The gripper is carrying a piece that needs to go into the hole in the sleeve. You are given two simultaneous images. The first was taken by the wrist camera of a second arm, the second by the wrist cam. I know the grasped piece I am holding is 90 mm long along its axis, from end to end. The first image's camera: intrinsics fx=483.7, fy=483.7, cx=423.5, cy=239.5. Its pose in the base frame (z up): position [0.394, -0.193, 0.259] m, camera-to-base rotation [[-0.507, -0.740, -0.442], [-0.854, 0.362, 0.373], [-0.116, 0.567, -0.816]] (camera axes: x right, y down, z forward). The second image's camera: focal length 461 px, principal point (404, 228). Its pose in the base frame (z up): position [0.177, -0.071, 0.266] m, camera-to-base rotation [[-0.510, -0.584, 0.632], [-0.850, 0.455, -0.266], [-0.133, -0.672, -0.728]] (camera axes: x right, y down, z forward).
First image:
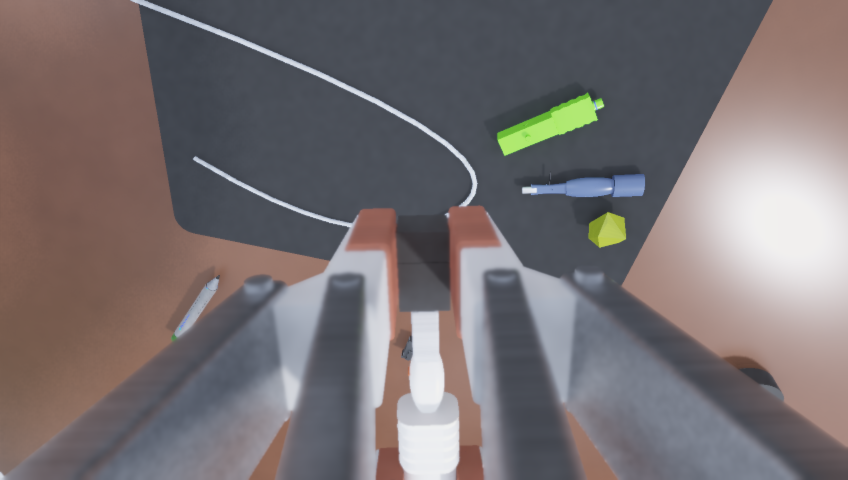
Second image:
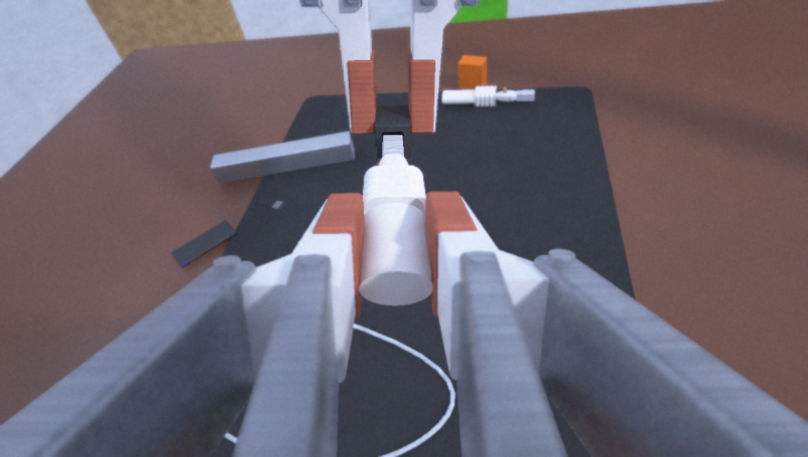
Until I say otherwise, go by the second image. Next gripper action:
It's lined up and straight, so slide it straight in.
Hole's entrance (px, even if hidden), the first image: (424, 300)
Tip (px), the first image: (424, 305)
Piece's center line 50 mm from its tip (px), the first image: (428, 439)
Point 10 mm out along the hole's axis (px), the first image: (425, 329)
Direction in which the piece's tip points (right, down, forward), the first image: [-0.03, -0.94, -0.35]
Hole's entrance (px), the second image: (392, 142)
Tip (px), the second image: (392, 143)
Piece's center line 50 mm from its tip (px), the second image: (394, 206)
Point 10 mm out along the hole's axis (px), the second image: (393, 152)
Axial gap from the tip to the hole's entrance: 2 mm
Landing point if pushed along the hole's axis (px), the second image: (392, 142)
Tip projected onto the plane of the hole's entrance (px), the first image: (424, 300)
